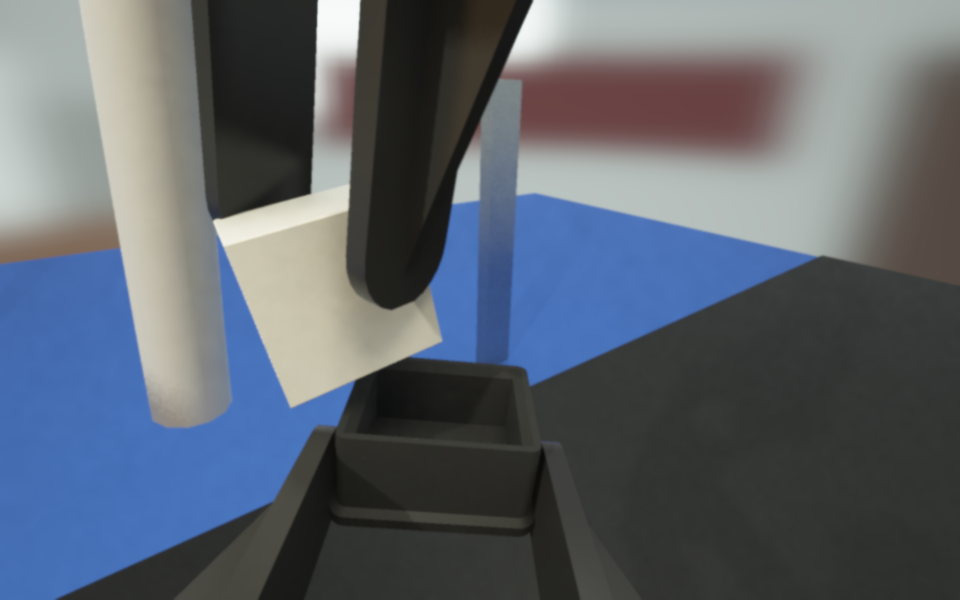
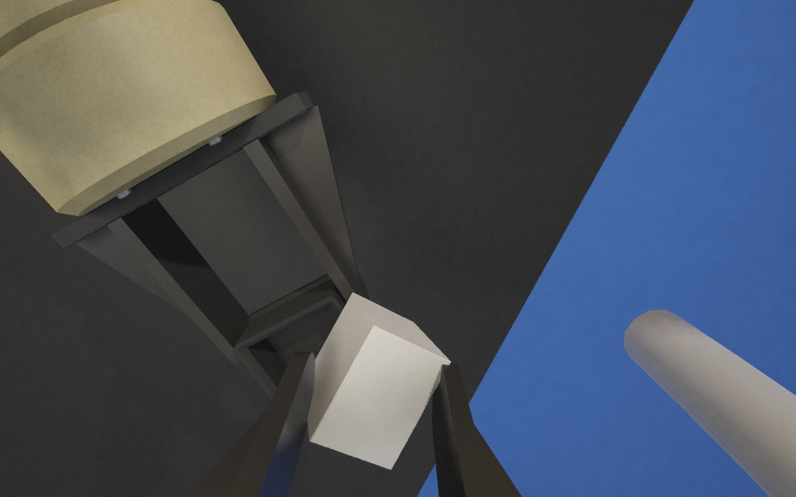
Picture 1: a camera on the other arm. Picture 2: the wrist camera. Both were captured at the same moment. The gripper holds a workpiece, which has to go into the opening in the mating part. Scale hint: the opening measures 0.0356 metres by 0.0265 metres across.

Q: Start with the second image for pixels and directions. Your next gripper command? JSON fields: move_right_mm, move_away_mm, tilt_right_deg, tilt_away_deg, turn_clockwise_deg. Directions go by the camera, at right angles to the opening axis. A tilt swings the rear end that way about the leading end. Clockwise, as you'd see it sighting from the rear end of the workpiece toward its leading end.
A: {"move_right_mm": -18.1, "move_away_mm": 11.8, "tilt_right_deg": -10, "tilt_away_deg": 12, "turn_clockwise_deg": 30}

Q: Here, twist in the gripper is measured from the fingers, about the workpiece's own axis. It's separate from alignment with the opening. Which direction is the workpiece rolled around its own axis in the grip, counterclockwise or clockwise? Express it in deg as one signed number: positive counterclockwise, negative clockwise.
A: -25
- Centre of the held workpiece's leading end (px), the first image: [354, 351]
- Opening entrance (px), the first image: [443, 396]
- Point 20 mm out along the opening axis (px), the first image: [450, 320]
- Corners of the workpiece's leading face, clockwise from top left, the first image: [270, 359], [400, 308], [442, 342], [291, 409]
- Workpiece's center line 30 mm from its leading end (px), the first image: [314, 227]
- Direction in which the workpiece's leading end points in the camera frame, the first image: [0.16, 0.89, 0.43]
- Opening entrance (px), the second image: [306, 357]
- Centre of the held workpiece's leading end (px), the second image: [360, 350]
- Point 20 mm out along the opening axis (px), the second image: [296, 392]
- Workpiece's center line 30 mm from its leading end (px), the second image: [379, 392]
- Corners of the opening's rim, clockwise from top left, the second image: [245, 350], [329, 307], [366, 363], [285, 403]
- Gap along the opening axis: 0.89 cm
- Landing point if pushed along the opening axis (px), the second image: [360, 336]
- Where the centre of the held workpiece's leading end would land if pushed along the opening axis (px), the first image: [353, 383]

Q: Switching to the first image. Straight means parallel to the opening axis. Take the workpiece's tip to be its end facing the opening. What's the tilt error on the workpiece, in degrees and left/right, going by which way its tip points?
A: 15° right

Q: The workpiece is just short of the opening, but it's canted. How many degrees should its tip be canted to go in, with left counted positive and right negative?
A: +15°
